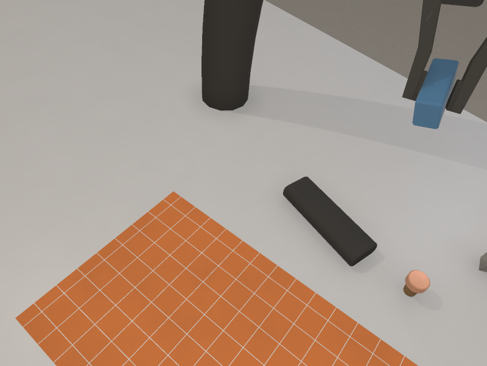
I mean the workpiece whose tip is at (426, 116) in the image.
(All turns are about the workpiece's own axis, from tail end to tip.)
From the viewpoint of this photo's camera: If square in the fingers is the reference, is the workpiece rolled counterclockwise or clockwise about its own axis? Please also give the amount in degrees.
10° counterclockwise
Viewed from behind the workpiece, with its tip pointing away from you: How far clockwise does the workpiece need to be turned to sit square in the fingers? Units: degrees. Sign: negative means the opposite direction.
-10
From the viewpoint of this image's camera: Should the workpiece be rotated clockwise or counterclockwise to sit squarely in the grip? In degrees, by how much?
10° clockwise
